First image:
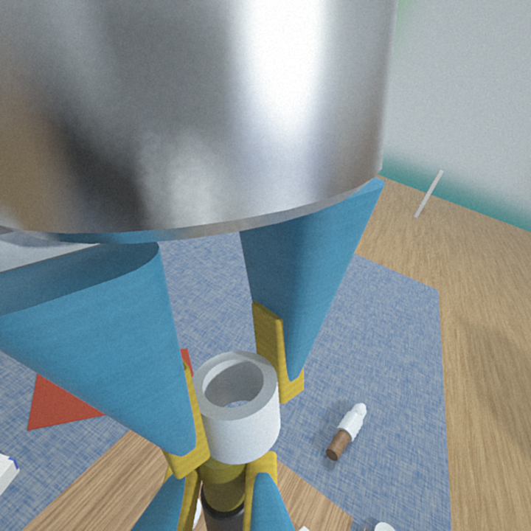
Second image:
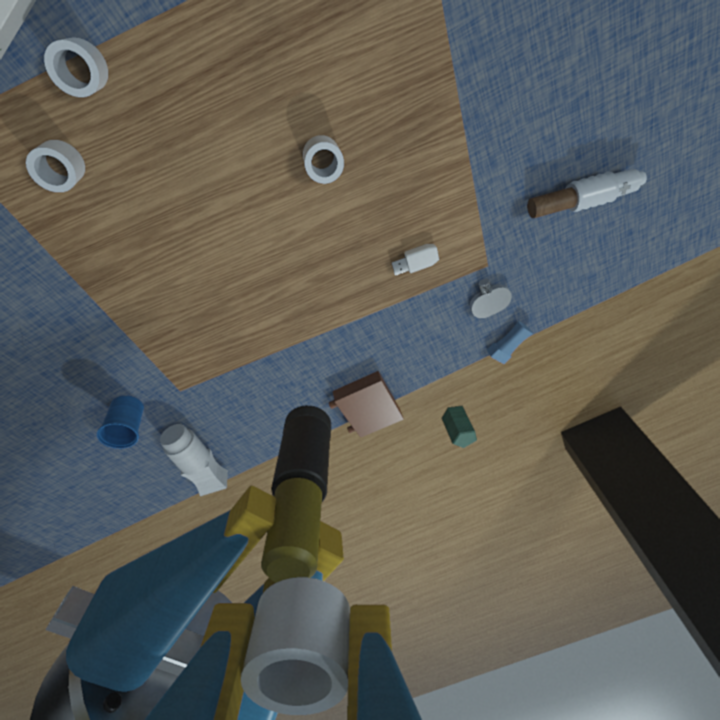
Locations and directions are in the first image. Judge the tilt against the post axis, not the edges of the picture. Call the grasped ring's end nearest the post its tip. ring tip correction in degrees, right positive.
-3
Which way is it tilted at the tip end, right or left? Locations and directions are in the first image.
right
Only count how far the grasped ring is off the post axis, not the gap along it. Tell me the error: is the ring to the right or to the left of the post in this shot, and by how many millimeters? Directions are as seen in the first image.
To the right, 6 millimeters
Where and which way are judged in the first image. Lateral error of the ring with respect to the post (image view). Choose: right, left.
Right
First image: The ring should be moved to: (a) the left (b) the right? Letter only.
a
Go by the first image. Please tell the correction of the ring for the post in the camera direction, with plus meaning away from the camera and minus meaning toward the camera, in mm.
+1 mm
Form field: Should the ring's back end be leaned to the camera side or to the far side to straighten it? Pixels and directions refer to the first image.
The back end should be leaned 3° to the camera side.
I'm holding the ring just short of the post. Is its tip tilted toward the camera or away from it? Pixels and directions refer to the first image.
Toward the camera.
